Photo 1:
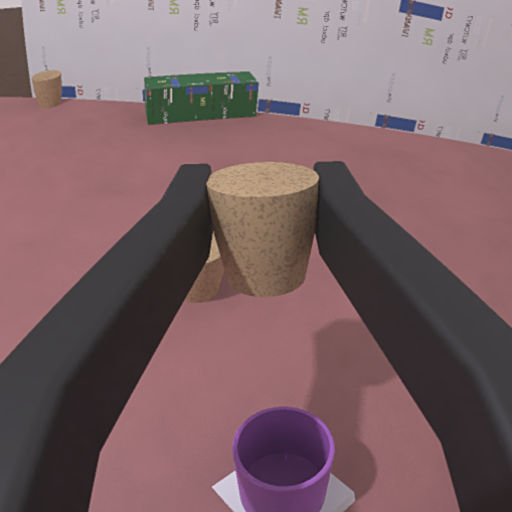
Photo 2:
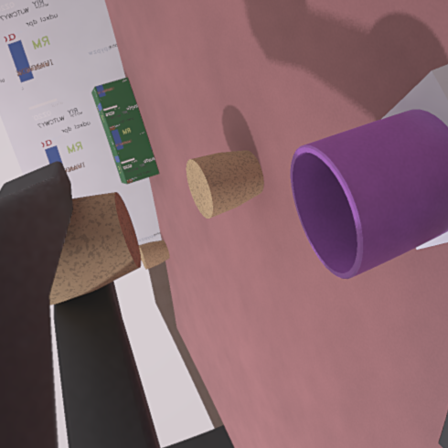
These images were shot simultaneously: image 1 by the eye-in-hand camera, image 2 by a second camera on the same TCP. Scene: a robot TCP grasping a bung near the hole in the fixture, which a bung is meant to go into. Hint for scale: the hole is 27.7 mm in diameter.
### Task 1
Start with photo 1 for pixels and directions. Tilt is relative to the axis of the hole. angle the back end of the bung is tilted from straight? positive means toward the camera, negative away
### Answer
-8°
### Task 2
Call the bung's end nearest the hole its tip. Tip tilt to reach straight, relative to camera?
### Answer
8° away from the camera.
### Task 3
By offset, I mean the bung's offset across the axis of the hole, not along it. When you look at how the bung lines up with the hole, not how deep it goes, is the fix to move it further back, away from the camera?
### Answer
No
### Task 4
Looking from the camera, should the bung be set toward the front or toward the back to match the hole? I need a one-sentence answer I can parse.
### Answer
It should be set toward the front.
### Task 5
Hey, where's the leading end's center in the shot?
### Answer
[266, 276]
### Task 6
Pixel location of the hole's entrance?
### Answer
[283, 446]
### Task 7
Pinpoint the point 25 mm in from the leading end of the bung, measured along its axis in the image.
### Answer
[262, 191]
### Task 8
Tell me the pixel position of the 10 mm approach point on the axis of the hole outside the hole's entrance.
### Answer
[283, 428]
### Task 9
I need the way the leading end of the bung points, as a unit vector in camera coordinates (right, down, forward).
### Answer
[0.03, 0.92, 0.40]
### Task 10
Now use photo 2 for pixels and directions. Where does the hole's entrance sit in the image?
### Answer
[322, 213]
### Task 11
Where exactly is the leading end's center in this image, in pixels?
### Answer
[128, 229]
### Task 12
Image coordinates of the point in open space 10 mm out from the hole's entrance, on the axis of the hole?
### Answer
[284, 228]
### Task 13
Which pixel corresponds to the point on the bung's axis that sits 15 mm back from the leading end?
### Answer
[78, 245]
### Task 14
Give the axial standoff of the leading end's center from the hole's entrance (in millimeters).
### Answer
43 mm
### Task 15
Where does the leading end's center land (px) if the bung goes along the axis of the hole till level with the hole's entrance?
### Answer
[268, 178]
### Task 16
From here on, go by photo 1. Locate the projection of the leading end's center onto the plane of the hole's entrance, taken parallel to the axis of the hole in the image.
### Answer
[268, 372]
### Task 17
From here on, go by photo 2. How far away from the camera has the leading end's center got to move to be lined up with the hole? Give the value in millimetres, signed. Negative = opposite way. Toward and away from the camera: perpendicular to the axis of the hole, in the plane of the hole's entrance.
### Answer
-27
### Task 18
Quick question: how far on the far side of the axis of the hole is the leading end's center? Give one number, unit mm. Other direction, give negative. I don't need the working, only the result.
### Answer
27
